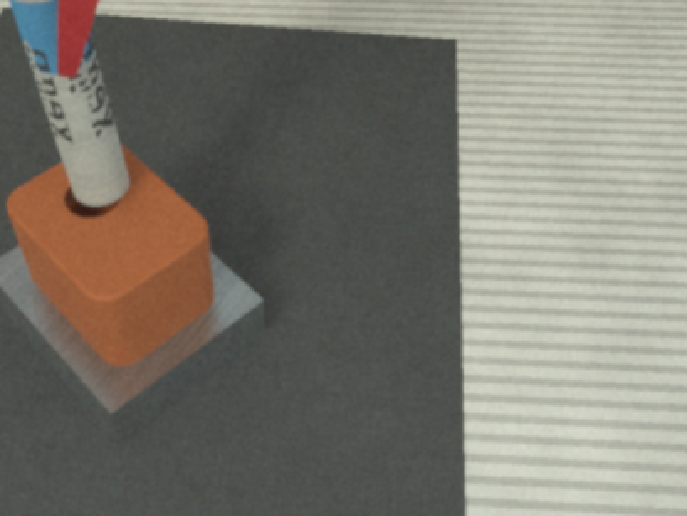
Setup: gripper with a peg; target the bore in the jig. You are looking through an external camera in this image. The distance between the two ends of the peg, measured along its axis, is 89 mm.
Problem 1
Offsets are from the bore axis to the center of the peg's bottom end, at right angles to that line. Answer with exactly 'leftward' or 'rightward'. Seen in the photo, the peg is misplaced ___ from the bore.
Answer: rightward

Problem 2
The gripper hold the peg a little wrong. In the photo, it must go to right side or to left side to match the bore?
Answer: Left side

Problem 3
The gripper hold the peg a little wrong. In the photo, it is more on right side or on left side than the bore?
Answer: Right side

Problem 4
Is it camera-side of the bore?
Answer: No.

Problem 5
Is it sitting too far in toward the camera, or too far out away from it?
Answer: Too far out away from it

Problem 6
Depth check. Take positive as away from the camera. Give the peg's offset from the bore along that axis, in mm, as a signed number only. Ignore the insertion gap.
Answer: +1.5

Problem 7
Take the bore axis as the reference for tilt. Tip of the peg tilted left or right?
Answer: Right

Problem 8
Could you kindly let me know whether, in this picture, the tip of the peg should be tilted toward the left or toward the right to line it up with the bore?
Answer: The tip should be tilted toward the left.

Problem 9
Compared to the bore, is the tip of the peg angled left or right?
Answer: Right.

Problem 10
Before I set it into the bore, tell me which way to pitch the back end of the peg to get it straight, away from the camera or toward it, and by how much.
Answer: Toward the camera by 3.5°
